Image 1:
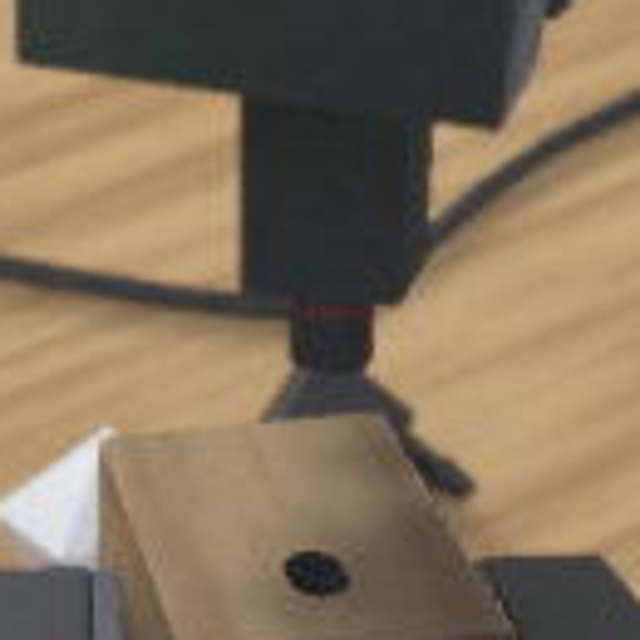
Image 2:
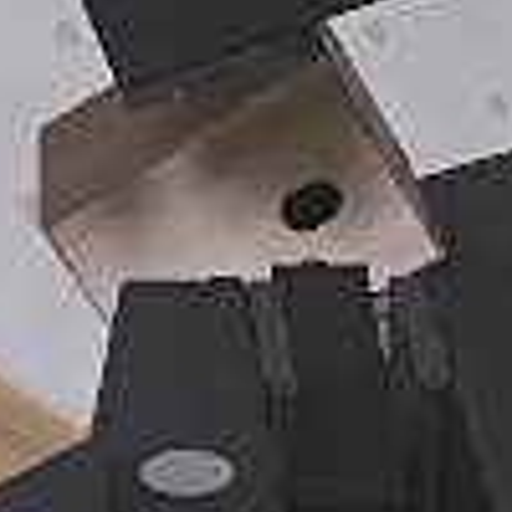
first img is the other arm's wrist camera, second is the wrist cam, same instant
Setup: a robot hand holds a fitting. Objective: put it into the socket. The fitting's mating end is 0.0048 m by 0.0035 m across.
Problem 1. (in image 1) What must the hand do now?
Tilt the fitting's back end 3° to the right and 3° nearer to the camera, pivoting on its tip. Turn it 60° clockwise, as seen from its back end. Shift the fitting 1.4 mm nearer to the camera. Then slide it straight in.
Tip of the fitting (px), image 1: [330, 360]
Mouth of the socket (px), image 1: [316, 573]
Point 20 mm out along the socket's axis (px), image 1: [345, 258]
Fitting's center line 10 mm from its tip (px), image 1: [336, 184]
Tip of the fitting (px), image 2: [312, 286]
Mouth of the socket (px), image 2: [311, 206]
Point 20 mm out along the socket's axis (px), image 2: [342, 318]
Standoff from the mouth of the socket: 13.3 mm
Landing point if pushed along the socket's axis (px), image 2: [293, 214]
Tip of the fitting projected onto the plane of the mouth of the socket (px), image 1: [312, 560]

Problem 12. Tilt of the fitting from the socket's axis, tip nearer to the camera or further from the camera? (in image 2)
Nearer

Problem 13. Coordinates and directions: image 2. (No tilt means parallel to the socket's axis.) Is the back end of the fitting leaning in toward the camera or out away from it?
away
